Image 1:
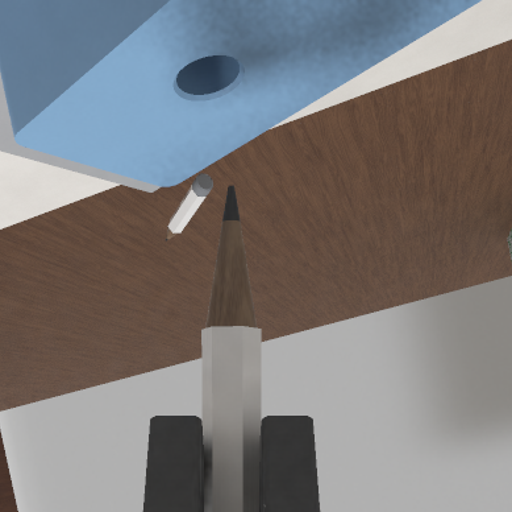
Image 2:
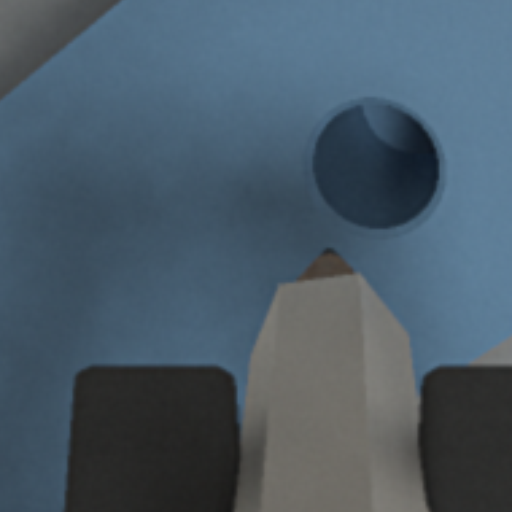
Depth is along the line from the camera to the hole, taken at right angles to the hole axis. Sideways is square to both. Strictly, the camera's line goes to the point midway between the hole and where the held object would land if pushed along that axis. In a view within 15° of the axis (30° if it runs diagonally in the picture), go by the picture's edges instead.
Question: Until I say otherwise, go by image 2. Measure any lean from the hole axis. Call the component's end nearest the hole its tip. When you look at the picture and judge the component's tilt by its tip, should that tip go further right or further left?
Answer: The tip should go further right.
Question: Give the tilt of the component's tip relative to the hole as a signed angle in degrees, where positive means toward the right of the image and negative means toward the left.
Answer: -7°
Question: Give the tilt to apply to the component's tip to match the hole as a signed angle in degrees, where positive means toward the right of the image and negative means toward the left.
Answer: +7°
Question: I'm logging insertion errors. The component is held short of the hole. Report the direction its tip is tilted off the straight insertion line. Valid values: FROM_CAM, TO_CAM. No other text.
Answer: FROM_CAM
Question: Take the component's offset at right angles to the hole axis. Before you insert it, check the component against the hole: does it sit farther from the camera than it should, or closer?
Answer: Farther
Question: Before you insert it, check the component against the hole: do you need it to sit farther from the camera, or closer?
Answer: Closer
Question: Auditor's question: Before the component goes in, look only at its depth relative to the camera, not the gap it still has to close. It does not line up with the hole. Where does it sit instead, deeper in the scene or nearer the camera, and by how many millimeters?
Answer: Deeper in the scene, 0.8 mm
